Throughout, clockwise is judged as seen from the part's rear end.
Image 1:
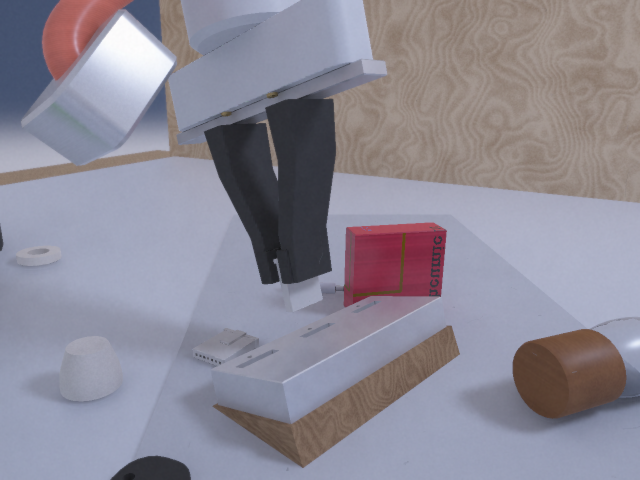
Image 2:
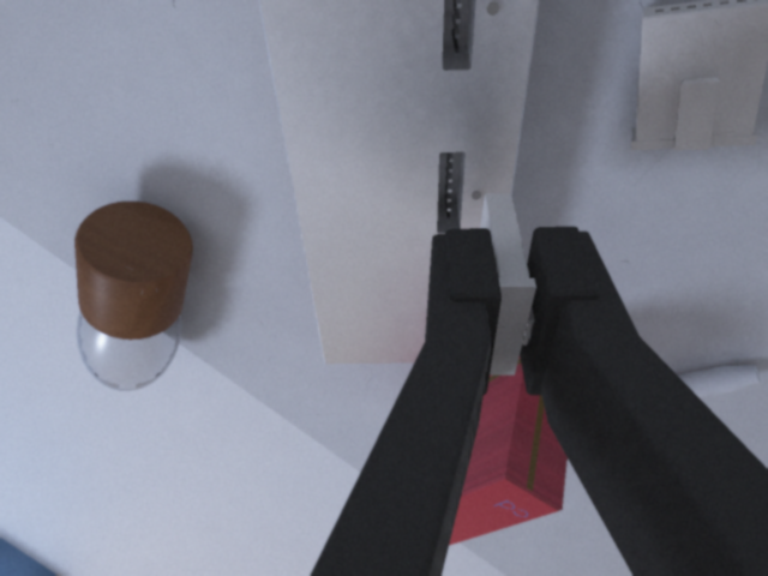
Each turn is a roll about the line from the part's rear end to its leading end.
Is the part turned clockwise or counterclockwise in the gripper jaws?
clockwise

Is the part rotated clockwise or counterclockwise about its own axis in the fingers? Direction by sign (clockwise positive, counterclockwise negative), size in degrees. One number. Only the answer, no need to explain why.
2
